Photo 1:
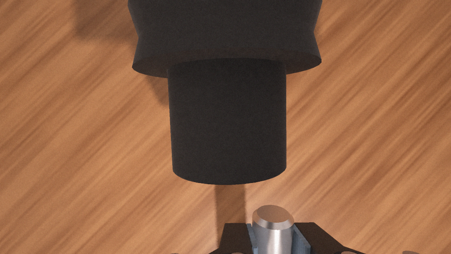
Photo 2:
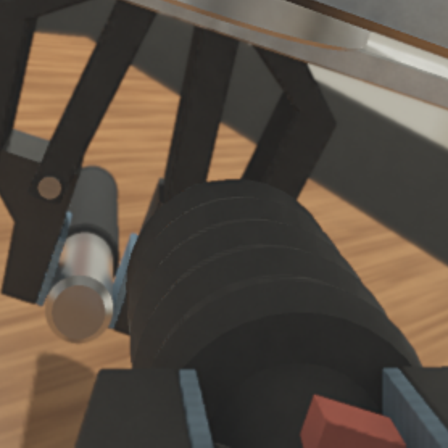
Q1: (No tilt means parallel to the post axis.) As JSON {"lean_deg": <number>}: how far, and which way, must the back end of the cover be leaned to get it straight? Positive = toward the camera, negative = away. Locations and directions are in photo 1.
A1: {"lean_deg": 4}
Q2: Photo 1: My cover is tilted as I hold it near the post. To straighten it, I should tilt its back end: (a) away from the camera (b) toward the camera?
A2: b
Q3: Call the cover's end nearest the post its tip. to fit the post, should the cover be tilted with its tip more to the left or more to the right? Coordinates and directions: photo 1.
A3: left
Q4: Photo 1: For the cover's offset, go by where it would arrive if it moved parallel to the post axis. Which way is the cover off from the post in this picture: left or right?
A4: left
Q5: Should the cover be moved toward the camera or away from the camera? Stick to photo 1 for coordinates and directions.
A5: away from the camera
